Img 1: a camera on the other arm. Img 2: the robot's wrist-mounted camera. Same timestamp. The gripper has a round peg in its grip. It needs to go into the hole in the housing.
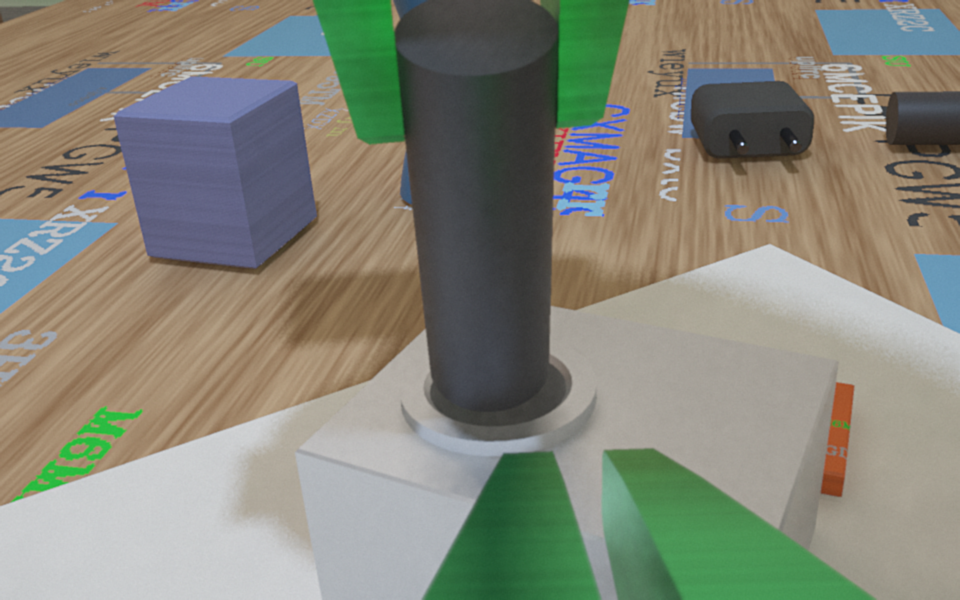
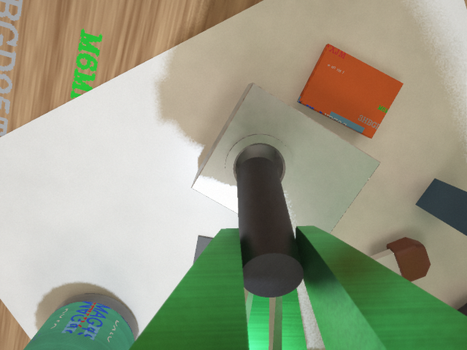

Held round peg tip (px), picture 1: [489, 364]
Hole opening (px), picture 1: [497, 382]
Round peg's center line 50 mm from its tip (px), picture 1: [479, 116]
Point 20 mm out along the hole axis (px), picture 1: [491, 280]
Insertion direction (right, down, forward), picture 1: [0.06, 0.88, 0.47]
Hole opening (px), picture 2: [259, 168]
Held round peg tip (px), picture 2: [257, 175]
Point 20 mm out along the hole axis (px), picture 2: [263, 179]
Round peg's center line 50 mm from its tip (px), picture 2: [267, 248]
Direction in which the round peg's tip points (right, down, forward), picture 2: [-0.01, -0.51, 0.86]
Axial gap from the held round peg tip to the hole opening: 5.0 mm
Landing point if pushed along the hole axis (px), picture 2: [256, 173]
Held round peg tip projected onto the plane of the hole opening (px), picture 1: [490, 389]
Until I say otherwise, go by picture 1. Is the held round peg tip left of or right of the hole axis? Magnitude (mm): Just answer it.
Left, 1.2 mm
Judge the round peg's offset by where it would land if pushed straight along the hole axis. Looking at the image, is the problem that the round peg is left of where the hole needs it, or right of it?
It's left of it.
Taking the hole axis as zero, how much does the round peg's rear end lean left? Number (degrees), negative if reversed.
-0.8
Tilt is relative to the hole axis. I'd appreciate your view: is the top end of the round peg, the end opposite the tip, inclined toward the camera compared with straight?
Yes
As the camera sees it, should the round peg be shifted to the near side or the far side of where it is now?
the far side
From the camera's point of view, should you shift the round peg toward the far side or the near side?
The far side
